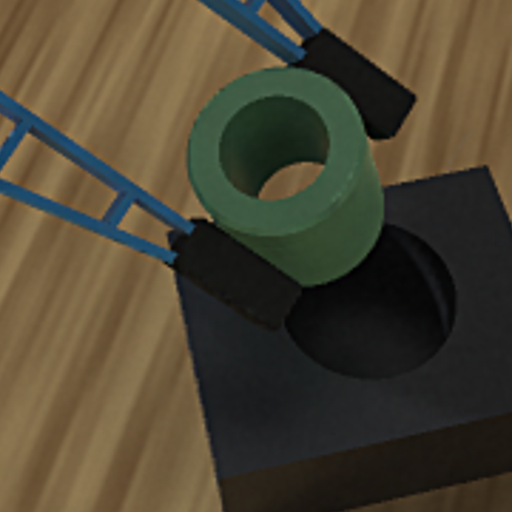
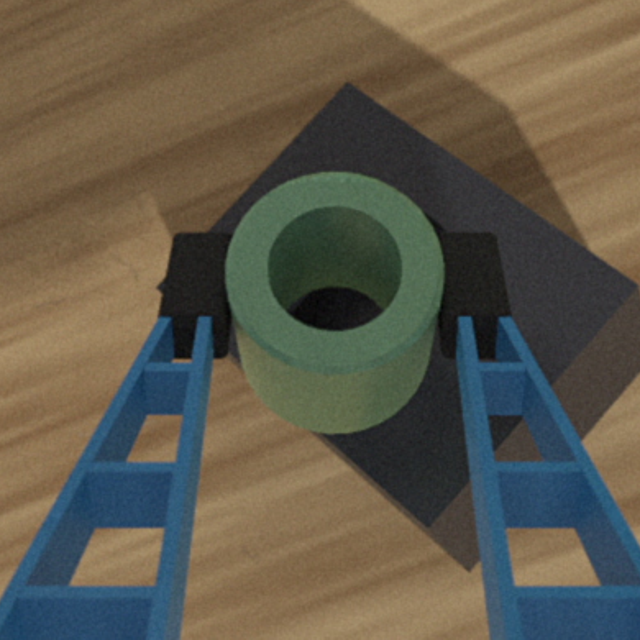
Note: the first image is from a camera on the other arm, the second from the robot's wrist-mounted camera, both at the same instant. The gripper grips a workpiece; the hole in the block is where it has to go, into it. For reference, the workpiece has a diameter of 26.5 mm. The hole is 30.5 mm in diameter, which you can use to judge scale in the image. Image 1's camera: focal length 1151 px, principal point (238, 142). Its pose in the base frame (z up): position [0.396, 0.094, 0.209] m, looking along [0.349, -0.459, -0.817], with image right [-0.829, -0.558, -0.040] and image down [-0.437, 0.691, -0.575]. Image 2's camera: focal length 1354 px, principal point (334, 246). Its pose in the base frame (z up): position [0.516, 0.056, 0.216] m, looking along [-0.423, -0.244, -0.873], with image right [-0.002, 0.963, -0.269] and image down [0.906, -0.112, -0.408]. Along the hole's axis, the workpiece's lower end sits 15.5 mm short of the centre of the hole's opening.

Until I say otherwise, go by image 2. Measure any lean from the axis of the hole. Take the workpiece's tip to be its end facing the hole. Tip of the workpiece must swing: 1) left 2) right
2
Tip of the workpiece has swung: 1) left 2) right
1
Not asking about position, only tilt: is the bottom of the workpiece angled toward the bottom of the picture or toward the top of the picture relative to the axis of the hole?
up
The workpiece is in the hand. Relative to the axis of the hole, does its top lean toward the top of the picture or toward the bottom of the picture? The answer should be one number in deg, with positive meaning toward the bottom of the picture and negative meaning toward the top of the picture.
1.9
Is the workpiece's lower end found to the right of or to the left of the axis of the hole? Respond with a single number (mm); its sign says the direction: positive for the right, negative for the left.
-1.1
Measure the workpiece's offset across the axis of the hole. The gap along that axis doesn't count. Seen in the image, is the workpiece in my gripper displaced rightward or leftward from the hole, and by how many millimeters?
Leftward, 1.1 mm
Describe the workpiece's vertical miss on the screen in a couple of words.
Too far down
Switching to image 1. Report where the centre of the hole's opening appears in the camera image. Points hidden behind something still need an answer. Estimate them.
(367, 296)
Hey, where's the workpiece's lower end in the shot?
(304, 208)
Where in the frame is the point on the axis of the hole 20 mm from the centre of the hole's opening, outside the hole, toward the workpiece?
(373, 237)
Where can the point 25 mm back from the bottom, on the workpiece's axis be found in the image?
(275, 151)
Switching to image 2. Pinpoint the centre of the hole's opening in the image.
(368, 292)
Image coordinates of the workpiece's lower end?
(334, 340)
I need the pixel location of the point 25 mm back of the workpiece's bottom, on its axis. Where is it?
(334, 273)
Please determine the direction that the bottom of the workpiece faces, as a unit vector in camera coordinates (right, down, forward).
[0.00, 0.39, 0.92]
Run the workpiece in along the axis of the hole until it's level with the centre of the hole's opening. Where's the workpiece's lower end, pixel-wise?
(362, 376)
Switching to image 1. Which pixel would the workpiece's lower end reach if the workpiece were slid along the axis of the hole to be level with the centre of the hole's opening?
(303, 254)
